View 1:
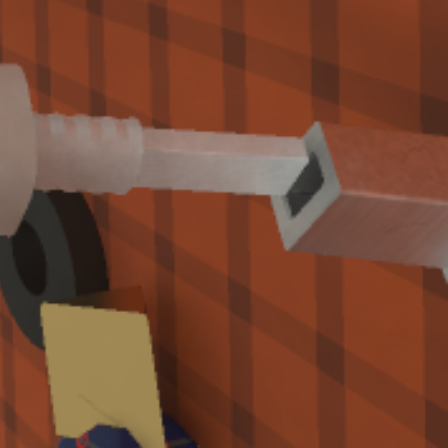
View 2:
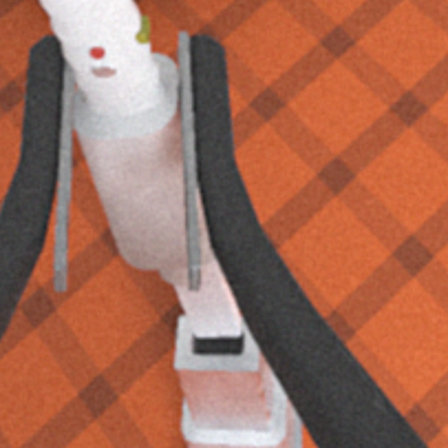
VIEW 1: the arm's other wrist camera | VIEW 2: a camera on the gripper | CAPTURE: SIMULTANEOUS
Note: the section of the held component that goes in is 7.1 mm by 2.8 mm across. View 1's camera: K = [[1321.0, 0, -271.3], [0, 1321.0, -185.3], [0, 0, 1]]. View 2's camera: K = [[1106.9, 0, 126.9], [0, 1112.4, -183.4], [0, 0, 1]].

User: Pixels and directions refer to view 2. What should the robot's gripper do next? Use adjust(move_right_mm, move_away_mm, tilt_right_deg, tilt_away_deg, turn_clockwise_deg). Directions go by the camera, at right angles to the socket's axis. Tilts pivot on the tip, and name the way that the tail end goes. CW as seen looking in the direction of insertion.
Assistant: adjust(-0.7, -2.0, 4, 0, 2)
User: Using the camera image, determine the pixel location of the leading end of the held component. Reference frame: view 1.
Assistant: (293, 167)
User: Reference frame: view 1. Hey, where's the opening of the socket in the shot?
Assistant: (301, 186)
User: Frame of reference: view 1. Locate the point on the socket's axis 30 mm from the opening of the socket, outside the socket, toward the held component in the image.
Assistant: (19, 153)
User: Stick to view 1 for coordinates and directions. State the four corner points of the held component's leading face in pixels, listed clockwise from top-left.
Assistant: (302, 136), (310, 159), (284, 197), (276, 174)
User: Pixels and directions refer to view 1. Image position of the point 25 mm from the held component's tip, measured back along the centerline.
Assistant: (57, 152)
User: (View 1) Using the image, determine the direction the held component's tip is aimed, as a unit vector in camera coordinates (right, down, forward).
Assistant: [1.00, 0.07, 0.05]
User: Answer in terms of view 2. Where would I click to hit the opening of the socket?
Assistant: (217, 343)
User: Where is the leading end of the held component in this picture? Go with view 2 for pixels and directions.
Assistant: (218, 328)
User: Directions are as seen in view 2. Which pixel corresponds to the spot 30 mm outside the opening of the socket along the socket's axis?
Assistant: (185, 227)
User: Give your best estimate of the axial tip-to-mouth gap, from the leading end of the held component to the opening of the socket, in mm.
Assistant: 0 mm
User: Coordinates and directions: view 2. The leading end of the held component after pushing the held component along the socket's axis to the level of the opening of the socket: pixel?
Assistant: (219, 329)
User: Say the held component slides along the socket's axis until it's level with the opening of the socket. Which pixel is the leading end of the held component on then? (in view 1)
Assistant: (296, 167)
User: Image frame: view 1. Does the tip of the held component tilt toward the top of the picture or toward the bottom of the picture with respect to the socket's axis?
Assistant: Up
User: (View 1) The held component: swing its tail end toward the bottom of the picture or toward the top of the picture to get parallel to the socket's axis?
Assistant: Up
